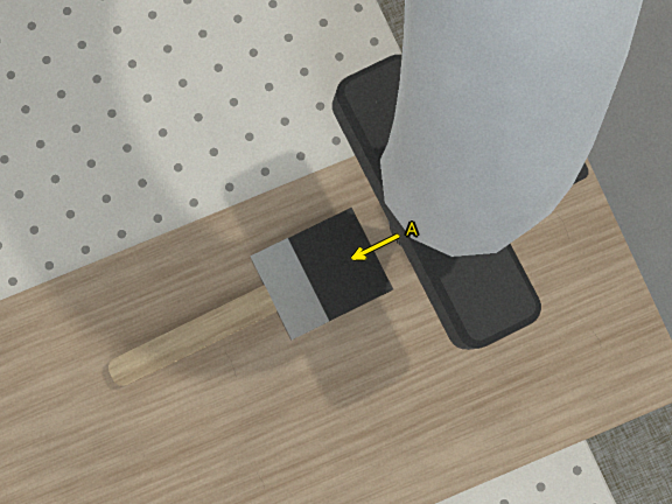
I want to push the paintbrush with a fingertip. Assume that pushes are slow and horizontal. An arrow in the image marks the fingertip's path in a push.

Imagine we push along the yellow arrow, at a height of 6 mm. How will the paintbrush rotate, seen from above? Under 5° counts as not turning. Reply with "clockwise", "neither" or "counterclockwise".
neither

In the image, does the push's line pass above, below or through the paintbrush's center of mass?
Through it

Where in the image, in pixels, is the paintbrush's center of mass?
(274, 296)

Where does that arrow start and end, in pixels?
From (397, 236) to (353, 257)
